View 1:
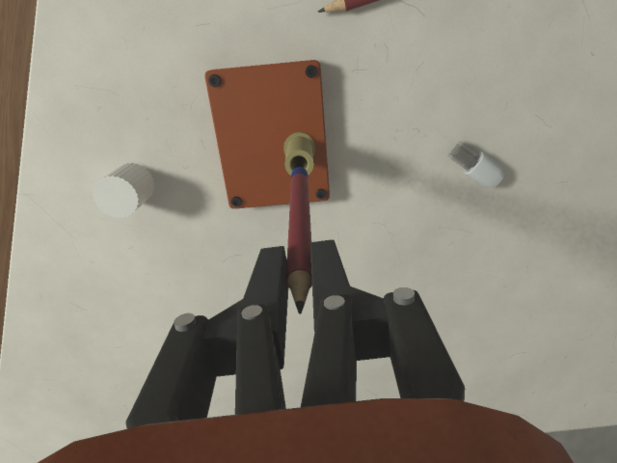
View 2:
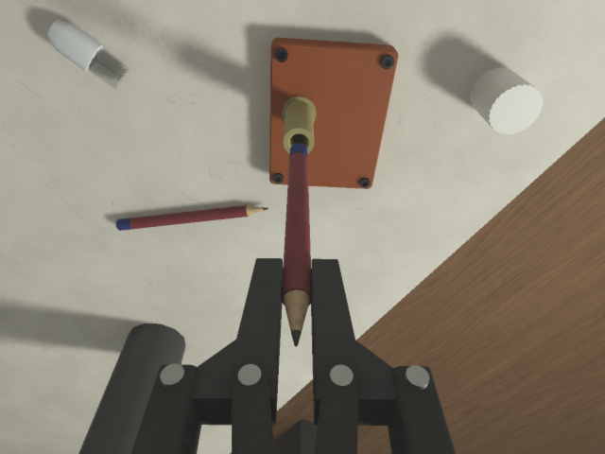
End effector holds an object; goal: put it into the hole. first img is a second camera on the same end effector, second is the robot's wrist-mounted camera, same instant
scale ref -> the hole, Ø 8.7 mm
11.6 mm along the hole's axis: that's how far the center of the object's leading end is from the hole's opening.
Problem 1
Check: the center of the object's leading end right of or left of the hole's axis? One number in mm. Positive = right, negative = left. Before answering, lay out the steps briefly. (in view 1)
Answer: Leading end at (299, 174), hole at (299, 164)
Gap along the axis ≈ 11.6 mm
Pushed straight in, it lands at (299, 167)
Its miss has a component of 0.6 px right
Scale that way ≈ 1.93 px/mm
Offset = 0.6 / 1.93 = 0.3 mm
Answer: 0.3
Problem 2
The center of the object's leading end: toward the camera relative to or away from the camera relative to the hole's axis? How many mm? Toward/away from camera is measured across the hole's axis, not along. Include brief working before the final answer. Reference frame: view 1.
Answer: View 1: leading end at (299, 174), hole at (299, 164)
View 2: leading end at (298, 150), hole at (298, 142)
Let g be the gap along the axis, d the offset away from view 1's camera, and s the offset to the right in view 1
s ≈ 0.3 mm
In view 1 it looks 4.8 mm out along the axis: 0.26 g + 0.97 d = 4.8
In view 2 it looks 3.4 mm out along the axis: 0.44 g - 0.89 d - 0.15 s = 3.4
Solving: g = 11.6 mm, d = 1.8 mm
Answer: Away, 1.8 mm
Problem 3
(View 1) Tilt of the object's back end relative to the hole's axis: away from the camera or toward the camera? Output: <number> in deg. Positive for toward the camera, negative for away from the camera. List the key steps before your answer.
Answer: If it were straight, the object would be seen about 17° from end-on
It's seen about 19° from end-on
Its back end leans 19 - 17 = 2° away from the camera, so its leading end points toward the camera
Answer: -2
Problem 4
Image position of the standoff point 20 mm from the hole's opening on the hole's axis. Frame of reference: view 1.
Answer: (298, 175)
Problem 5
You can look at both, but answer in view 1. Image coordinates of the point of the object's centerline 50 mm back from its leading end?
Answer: (299, 217)
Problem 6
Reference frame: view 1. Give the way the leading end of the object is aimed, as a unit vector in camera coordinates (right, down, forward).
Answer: [-0.03, -0.47, 0.88]
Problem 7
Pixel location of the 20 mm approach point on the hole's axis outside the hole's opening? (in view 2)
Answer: (298, 163)
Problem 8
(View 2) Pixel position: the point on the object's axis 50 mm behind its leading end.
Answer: (297, 211)
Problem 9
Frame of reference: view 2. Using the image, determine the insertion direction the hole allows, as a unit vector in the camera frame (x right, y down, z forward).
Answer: [-0.01, -0.62, 0.78]
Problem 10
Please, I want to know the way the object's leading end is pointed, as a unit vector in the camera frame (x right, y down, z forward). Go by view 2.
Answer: [-0.01, -0.59, 0.81]
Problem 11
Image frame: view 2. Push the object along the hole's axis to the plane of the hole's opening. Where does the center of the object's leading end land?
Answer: (298, 139)
